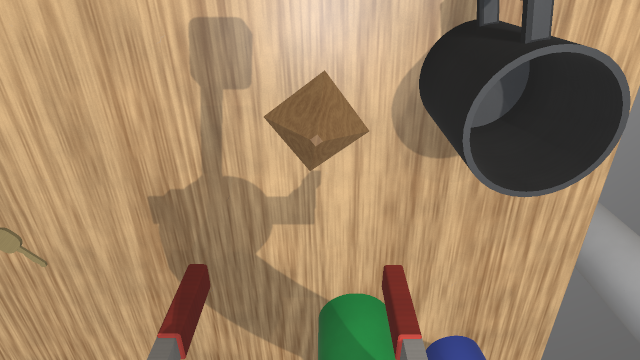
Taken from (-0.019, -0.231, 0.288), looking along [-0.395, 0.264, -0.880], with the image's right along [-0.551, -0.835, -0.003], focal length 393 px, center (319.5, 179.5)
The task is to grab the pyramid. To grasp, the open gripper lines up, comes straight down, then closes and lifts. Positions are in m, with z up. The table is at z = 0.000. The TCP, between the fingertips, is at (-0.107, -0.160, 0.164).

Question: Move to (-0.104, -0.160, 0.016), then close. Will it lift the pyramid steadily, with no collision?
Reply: No.

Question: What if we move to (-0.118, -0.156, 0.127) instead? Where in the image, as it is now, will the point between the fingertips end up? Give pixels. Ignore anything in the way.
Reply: (305, 244)

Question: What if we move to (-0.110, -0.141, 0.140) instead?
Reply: (268, 262)

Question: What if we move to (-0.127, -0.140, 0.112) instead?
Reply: (292, 250)

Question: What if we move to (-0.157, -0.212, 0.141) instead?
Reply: (445, 264)
